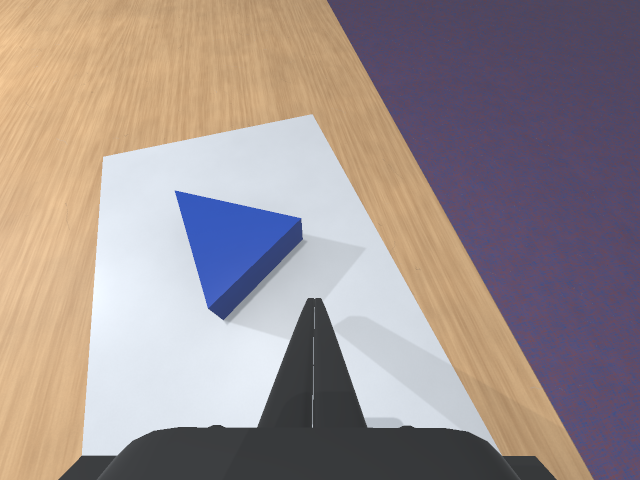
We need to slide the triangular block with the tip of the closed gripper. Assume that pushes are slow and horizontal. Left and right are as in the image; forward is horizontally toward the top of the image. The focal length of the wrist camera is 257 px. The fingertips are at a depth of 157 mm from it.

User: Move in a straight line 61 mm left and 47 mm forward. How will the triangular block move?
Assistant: It slides along with almost no turn.

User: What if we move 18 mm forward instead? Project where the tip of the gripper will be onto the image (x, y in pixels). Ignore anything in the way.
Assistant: (314, 279)

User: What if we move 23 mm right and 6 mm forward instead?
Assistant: (350, 298)

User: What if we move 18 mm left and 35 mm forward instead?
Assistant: (287, 255)
